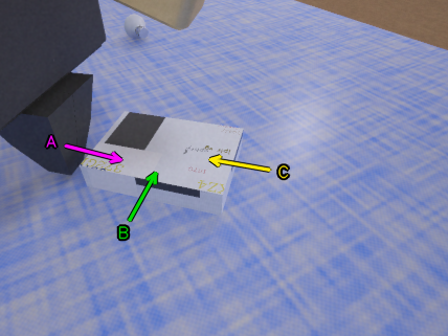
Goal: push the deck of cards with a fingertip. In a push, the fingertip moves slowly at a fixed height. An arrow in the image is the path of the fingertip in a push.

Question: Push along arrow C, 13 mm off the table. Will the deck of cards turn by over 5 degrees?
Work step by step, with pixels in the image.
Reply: The push goes from [269, 169] to [210, 159].
In the image, it goes mostly left.
The center of mass is at [166, 156]. Projected to the push's height, it's at [166, 151].
The push's line passes through the center of mass.
Pushing left, through the center of mass, slides it with almost no turn.
Answer: No.
